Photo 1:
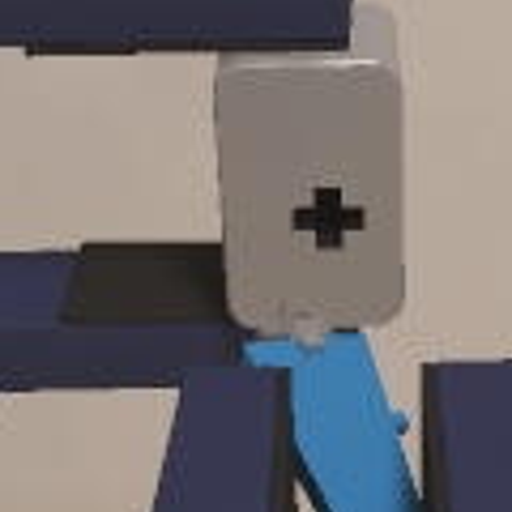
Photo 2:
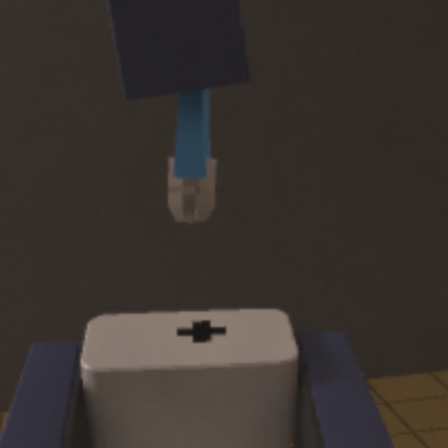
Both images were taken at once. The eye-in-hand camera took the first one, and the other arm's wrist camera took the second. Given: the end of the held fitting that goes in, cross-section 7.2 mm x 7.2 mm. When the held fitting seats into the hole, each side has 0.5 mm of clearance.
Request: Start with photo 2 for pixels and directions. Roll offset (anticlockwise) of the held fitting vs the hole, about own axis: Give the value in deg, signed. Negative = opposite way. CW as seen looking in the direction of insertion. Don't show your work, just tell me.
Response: -8

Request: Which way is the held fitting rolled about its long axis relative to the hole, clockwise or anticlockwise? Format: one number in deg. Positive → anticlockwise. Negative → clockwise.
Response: -8

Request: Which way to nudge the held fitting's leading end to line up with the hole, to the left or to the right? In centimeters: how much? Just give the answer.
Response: right, 0.11 cm

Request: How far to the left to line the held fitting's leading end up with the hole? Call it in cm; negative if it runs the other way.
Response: -0.11

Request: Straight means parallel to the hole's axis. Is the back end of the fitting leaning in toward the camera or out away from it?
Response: away

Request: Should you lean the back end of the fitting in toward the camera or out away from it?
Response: toward

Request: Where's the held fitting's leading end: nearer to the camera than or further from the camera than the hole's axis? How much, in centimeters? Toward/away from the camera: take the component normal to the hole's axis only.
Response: nearer, 0.44 cm

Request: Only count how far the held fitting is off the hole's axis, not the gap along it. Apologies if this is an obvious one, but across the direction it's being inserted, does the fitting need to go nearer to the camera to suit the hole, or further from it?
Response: further

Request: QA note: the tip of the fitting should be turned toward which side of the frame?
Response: Right

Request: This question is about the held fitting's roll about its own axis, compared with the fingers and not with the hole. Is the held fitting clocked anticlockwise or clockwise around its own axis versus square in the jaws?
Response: clockwise

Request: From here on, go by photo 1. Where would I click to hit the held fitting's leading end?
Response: (285, 315)

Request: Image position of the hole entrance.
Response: (328, 218)

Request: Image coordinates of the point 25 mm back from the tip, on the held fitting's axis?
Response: (355, 474)

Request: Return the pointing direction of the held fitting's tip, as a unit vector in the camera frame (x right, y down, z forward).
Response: [-0.27, -0.58, 0.77]

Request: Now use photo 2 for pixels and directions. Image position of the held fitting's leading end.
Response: (191, 221)

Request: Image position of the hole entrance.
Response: (201, 331)

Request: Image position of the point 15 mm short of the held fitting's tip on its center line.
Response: (194, 124)

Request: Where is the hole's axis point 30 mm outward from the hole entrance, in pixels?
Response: (196, 157)

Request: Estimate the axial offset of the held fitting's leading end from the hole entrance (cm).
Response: 2.10 cm

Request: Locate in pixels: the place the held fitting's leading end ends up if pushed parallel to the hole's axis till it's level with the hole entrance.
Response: (195, 343)

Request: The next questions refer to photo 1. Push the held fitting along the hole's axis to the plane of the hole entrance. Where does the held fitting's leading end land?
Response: (289, 211)
